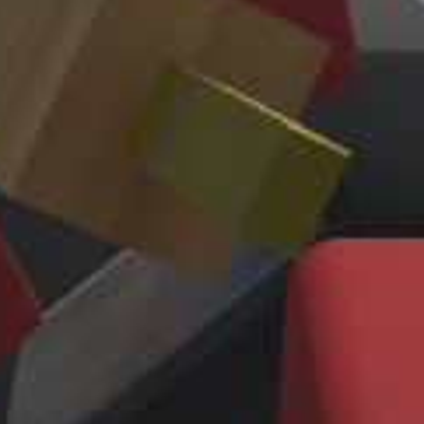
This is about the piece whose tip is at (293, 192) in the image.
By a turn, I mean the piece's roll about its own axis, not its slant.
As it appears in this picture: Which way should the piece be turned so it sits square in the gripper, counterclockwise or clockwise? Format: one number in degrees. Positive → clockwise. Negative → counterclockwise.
28

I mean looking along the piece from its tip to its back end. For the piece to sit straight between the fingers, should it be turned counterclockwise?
no

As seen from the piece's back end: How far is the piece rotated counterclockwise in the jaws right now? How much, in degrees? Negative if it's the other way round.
-28

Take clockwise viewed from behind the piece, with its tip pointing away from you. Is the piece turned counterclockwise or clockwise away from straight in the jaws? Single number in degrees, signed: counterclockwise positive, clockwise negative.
-28
